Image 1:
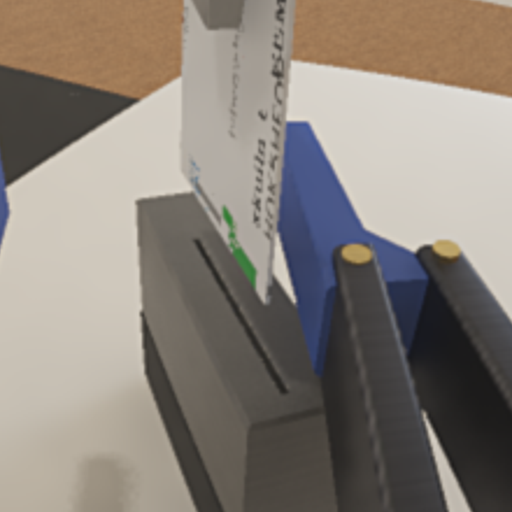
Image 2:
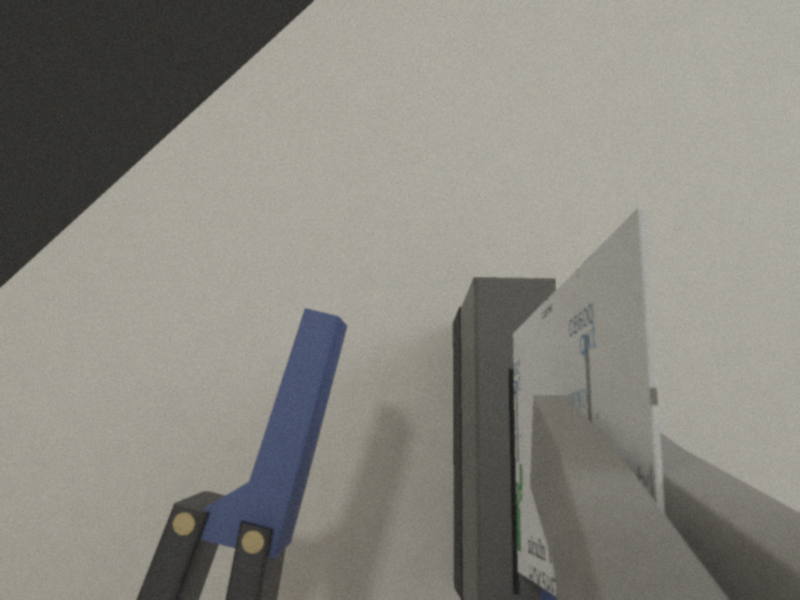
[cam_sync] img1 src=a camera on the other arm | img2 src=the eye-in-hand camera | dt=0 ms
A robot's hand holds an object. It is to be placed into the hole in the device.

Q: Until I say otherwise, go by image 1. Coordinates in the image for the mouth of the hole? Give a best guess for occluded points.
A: [234, 304]
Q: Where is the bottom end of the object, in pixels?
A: [217, 227]
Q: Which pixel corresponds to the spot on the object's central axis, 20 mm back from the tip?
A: [221, 134]
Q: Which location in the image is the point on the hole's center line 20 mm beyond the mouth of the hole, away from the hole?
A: [236, 219]
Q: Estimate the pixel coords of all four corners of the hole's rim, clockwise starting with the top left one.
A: [194, 241], [200, 240], [287, 388], [280, 390]
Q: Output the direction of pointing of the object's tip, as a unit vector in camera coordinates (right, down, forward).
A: [-0.04, 0.87, 0.49]
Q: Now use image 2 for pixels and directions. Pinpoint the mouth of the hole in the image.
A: [513, 478]
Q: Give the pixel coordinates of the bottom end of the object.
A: [517, 448]
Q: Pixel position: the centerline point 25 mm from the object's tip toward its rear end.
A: [541, 443]
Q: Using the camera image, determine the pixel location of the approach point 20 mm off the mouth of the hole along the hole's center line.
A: [528, 477]
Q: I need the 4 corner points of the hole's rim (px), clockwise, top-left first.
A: [508, 372], [514, 372], [519, 591], [513, 591]
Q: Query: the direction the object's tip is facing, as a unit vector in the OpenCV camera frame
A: [-0.04, 0.24, 0.97]
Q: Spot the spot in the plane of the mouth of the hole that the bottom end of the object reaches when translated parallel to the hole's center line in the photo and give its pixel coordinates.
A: [507, 450]
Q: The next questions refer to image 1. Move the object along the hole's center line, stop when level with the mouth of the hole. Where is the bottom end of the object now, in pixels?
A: [217, 287]
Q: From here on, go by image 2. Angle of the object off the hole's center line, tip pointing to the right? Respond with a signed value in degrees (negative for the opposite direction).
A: -1
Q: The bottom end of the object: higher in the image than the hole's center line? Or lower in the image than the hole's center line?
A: Higher
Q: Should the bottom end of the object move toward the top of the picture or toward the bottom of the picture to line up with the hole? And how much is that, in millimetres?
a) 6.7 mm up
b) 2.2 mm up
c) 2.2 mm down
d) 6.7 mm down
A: d
